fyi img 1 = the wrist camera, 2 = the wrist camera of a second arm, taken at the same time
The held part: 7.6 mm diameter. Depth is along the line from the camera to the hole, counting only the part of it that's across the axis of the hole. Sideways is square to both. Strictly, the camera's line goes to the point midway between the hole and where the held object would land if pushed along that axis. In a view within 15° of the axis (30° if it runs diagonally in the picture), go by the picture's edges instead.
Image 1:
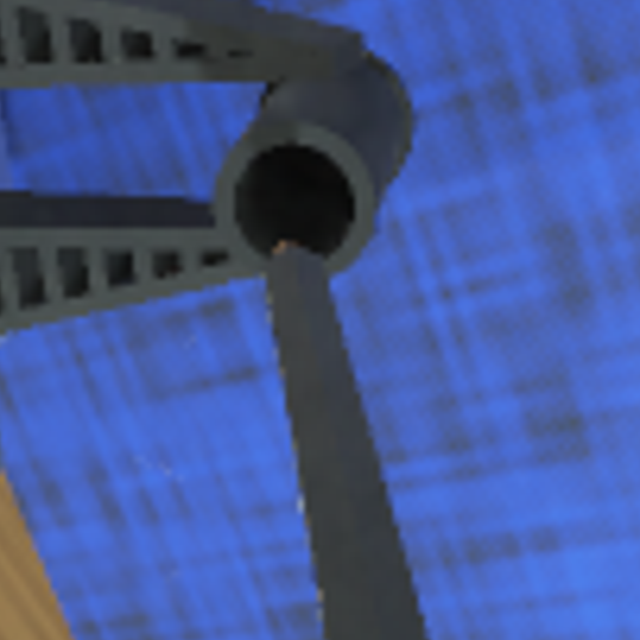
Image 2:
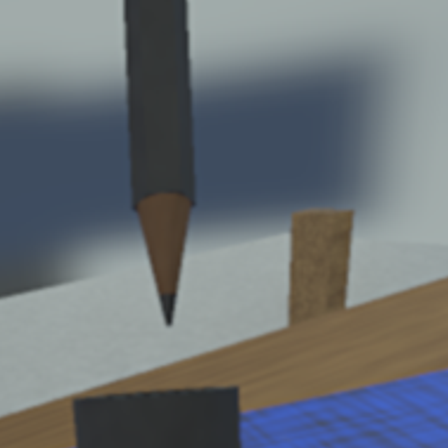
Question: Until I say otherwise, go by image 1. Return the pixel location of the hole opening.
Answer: [293, 205]
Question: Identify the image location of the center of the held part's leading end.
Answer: [285, 240]
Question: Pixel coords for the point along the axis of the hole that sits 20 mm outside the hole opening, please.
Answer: [269, 252]
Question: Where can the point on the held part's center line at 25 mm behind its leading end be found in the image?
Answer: [300, 307]
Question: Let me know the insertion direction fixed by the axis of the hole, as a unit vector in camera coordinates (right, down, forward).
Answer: [0.12, -0.48, 0.87]
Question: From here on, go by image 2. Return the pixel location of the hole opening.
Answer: [154, 392]
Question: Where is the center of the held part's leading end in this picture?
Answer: [169, 326]
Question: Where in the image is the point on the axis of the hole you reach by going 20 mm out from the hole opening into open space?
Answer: [143, 215]
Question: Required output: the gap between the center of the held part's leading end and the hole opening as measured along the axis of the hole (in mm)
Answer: 8
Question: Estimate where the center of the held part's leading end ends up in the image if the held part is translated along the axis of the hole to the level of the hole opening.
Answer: [172, 391]
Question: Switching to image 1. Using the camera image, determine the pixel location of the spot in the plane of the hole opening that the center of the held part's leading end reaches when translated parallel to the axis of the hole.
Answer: [294, 223]
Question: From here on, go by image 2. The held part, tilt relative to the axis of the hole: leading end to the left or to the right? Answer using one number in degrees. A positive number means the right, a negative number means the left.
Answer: -1
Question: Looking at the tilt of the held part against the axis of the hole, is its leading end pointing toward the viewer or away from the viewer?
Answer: Toward
